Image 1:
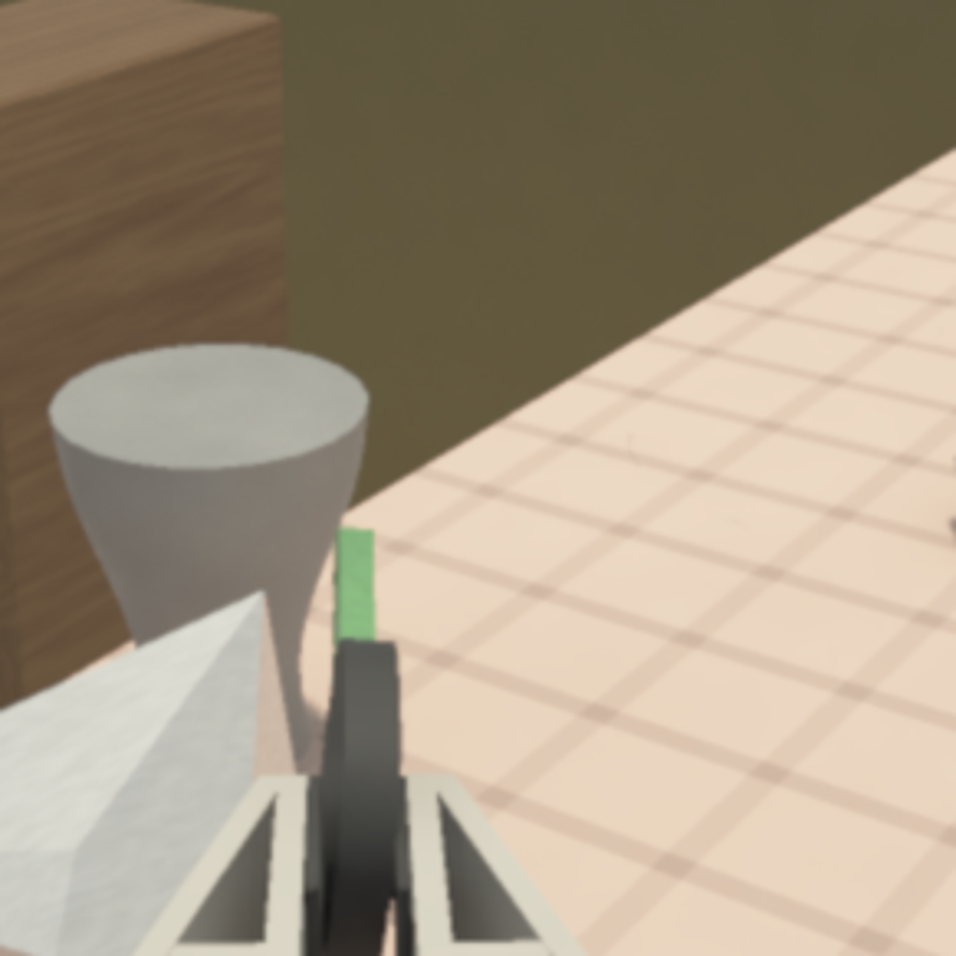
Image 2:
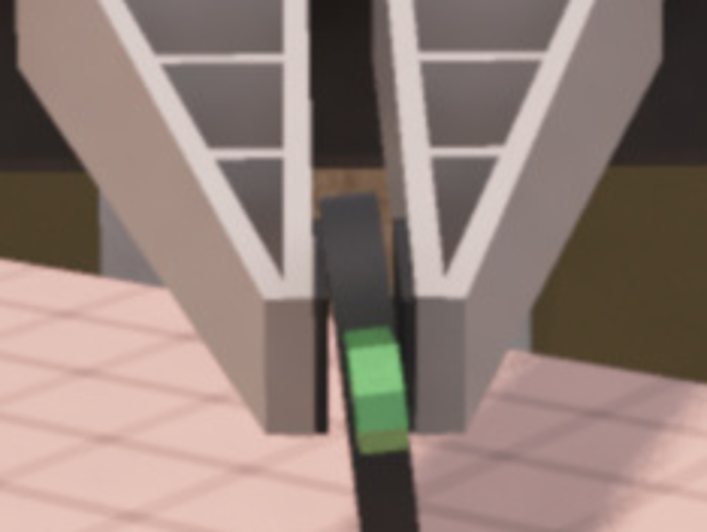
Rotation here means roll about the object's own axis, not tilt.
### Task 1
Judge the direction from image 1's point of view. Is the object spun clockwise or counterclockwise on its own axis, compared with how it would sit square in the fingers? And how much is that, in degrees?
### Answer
7° clockwise
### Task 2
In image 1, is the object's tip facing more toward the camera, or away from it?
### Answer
Away
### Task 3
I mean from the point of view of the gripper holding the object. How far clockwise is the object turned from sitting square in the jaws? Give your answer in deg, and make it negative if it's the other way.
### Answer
7
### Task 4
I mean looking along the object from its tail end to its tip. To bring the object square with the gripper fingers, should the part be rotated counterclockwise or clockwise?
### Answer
Counterclockwise
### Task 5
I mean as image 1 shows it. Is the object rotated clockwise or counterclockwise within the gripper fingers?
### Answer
Clockwise
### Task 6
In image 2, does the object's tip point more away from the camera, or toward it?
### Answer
Toward
